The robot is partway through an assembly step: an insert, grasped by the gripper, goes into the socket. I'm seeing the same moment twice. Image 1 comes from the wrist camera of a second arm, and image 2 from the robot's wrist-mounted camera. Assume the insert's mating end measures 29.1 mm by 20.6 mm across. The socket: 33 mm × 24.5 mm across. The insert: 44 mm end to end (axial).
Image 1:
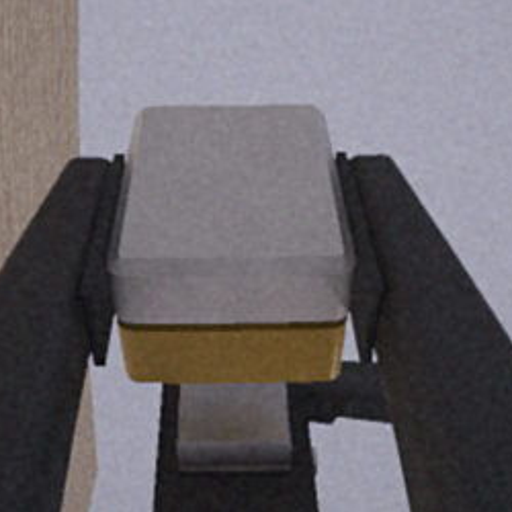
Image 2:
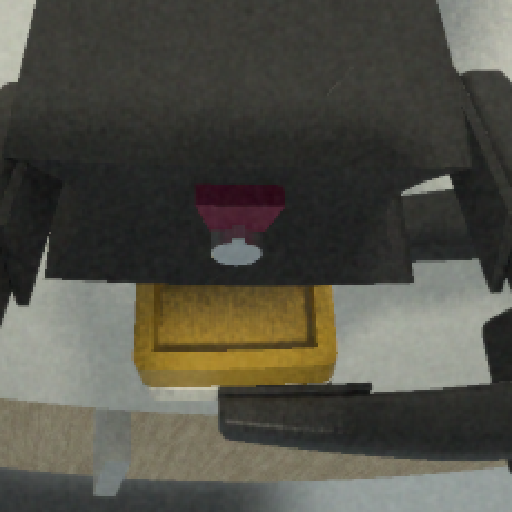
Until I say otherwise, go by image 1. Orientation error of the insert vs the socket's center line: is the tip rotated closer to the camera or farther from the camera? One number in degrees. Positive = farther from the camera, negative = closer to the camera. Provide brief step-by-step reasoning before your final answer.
Tip at (233, 385)
30 mm back along its center line: (234, 472)
If it were straight, that would be at (234, 463)
The difference has a component of 9.8 px closer to the camera
At about 3.74 px/mm, that's 9.8 / 3.74 = 2.6 mm
Its tail end leans asin(2.6 / 30) = 5° that way, so its tip points farther from the camera
Final answer: 5

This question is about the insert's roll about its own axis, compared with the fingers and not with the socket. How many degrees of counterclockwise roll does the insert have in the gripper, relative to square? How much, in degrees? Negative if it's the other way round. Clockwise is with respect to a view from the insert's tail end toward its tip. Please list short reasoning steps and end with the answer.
Across its tip, its midline runs from (182, 385) to (283, 383)
Square in the fingers, that would run from (182, 385) to (283, 383)
So it's rolled about 0°
Final answer: 0

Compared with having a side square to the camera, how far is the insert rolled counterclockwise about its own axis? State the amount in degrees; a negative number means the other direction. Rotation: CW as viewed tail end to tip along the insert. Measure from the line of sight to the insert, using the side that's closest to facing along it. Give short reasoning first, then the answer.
Across its tip, its midline runs from (182, 385) to (283, 383)
Square to the camera, that would run from (182, 385) to (283, 383)
So it's rolled about 0°
Final answer: 0

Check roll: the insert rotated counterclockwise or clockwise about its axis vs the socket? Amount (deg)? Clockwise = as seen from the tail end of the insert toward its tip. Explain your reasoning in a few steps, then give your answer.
Across its tip, its midline runs from (182, 385) to (283, 383)
Matched to the socket, that would run from (182, 385) to (283, 383)
So it's rolled about 0°
Final answer: 0°
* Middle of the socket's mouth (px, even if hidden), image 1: (231, 286)
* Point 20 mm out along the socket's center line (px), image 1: (232, 361)
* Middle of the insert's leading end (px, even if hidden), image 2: (227, 232)
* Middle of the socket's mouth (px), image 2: (233, 295)
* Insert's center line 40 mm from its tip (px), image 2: (240, 90)
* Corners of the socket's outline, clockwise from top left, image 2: (155, 245), (309, 240), (318, 347), (151, 352)
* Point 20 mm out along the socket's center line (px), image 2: (229, 251)
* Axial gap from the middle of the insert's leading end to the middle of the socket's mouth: 27.4 mm
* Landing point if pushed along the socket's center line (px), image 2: (233, 295)
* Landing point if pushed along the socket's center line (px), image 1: (231, 286)
